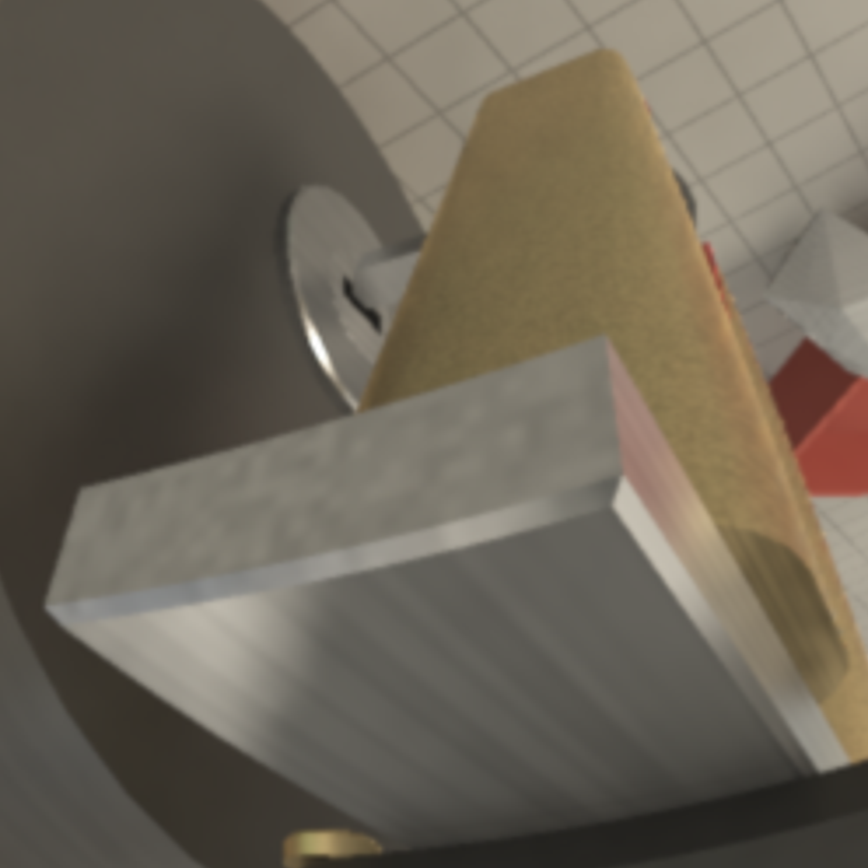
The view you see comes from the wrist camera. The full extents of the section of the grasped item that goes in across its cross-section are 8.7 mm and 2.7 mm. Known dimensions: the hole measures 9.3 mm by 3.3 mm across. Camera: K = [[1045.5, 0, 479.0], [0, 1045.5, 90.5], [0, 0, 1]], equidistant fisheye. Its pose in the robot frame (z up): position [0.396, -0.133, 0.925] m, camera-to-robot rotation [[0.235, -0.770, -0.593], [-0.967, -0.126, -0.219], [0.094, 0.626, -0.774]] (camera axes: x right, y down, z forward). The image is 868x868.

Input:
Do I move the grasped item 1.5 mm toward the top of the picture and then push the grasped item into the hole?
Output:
No. That move goes the wrong way. Swing the grasped item's rear end 3° toward the top of the picture and 21° further from the camera, pivoting on its tip. Twist it 9° anticlockwise, as seen from its rear end. Move the grasped item 1.5 mm toward the bottom of the picture. Then guide it straight in.

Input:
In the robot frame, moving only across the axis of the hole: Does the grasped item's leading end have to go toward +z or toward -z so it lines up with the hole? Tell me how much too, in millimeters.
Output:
1.0 mm +z

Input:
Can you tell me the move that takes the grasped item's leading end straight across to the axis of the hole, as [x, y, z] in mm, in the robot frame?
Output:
[-0.9, -0.7, 1.0]

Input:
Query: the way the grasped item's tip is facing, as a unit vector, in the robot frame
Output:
[-0.75, 0.59, -0.29]

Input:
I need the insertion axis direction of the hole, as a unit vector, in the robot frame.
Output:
[-0.63, 0.78, 0.00]
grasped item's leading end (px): (363, 291)
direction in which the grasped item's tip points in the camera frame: [-0.78, 0.33, 0.54]
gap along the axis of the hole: 0.8 mm
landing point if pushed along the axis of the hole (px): (357, 294)
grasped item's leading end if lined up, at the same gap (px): (368, 303)
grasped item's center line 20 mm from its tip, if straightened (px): (518, 232)
